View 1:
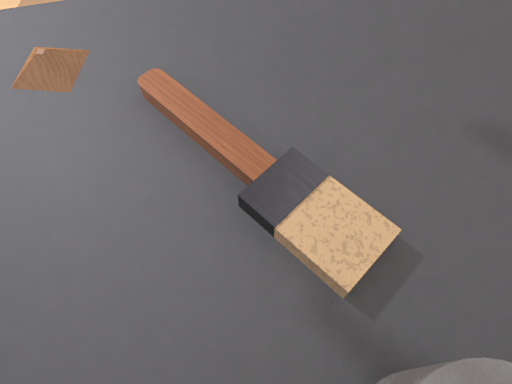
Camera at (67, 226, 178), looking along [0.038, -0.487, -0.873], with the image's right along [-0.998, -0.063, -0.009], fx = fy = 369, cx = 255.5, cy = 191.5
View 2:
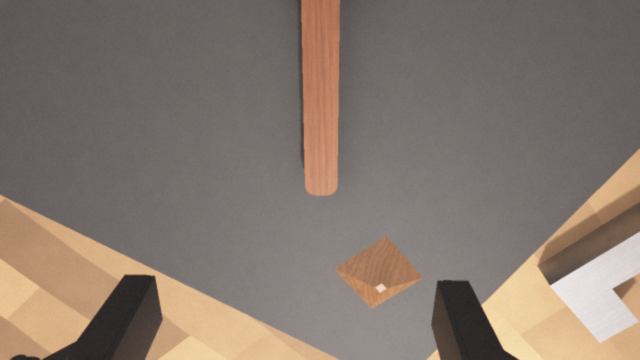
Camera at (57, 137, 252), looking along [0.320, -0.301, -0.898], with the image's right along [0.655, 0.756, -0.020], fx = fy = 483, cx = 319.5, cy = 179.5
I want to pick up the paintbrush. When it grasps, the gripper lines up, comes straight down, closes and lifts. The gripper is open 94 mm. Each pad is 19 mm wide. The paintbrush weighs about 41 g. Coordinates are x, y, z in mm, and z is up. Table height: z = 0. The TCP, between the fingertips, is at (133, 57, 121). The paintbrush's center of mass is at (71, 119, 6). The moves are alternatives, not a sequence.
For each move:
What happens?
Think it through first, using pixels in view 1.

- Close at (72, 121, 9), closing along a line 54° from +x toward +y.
Open fingertips: (201, 238) and (313, 123)
Their height above the table: 9 mm
Way in: clear.
The fingers overlap it by 4 mm from their tips.
Width at the pads: 42 mm
Once gripped, the pads press on it head-on.
Weight: about 41 g
Center of mass: (264, 175), 2 mm horizontally from the middle of where it's gripped
The pads can hold that.
Answer: It's held firmly, and lifts cleanly.

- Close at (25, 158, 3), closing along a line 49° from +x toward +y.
Open fingertips: (287, 317) and (404, 190)
Their height above the table: 3 mm
Way in: clear.
The fingers overlap it by 9 mm from their tips.
Width at the pads: 42 mm
Once gripped, the pads press on it head-on.
Weight: about 41 g
Center of mass: (264, 175), 60 mm horizontally from the middle of where it's gripped
The pads can hold that.
Answer: It's held firmly, and lifts cleanly.

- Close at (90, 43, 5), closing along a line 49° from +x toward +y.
Open fingertips: (185, 115) and (289, 41)
Their height above the table: 5 mm
Way in: a finger hits the paintbrush at (192, 117).
Answer: A finger hits the paintbrush on the way in.
